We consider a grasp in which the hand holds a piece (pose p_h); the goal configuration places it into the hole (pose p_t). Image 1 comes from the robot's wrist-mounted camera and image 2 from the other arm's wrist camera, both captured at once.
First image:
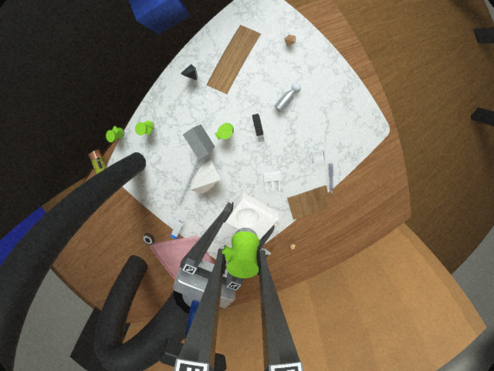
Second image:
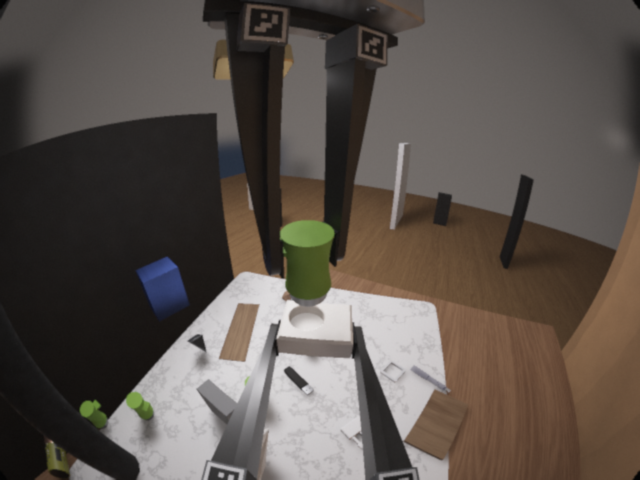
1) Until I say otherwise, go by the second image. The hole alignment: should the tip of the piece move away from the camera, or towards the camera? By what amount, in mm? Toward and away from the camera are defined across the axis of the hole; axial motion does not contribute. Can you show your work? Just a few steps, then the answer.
The second image: tip at (308, 293), hole at (306, 316)
The first image: tip at (246, 235), hole at (247, 218)
Let g be the gap along the axis, d the offset away from the second image's camera, and s the offset to the right in the second image
s ≈ 1.1 mm
In the second image it looks 13.3 mm out along the axis: 0.7 g + 0.71 d = 13.3
In the first image it looks 17.2 mm out along the axis: 0.58 g - 0.74 d + 0.34 s = 17.2
Solving: g = 23.4 mm, d = -4.4 mm
Final answer: away, 4.4 mm

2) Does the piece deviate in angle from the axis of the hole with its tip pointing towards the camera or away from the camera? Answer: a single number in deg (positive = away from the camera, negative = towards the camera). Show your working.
Tip at (308, 293)
30 mm back along its center line: (307, 250)
If it were straight, that would be at (308, 249)
The difference has a component of 1.7 px towards the camera
At about 0.98 px/mm, that's 1.7 / 0.98 = 1.7 mm
Its tail end leans asin(1.7 / 30) = 3° that way, so its tip points away from the camera
Final answer: +3

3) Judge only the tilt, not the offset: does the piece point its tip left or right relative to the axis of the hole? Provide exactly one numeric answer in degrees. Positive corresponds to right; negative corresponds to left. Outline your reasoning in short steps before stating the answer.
Tip at (308, 293)
30 mm back along its center line: (307, 250)
If it were straight, that would be at (308, 249)
The difference has a component of 1.1 px left
At about 1.96 px/mm, that's 1.1 / 1.96 = 0.6 mm
Its tail end leans asin(0.6 / 30) = 1° that way, so its tip points right
Final answer: +1

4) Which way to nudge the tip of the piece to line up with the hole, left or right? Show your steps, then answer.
Tip at (308, 293), hole at (306, 316)
Gap along the axis ≈ 23.4 mm
Pushed straight in, it lands at (308, 321)
Its miss has a component of 1.6 px right
Scale that way ≈ 1.55 px/mm
Offset = 1.6 / 1.55 = 1.0 mm
Final answer: left
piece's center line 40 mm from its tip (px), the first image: (242, 268)
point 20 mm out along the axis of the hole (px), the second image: (306, 293)
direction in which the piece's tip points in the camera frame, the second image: [-0.01, 0.86, 0.51]
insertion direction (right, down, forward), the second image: [-0.03, 0.89, 0.46]
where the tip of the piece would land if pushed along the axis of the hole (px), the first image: (246, 221)
